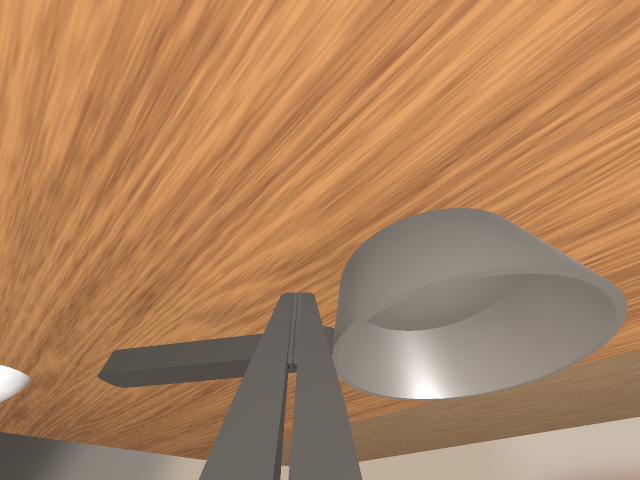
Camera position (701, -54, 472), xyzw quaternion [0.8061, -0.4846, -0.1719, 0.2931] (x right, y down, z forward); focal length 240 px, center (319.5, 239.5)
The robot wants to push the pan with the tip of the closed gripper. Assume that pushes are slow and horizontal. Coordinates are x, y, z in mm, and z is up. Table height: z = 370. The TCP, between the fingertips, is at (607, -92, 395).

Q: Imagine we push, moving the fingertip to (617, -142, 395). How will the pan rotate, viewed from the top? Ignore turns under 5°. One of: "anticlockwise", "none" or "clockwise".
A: none
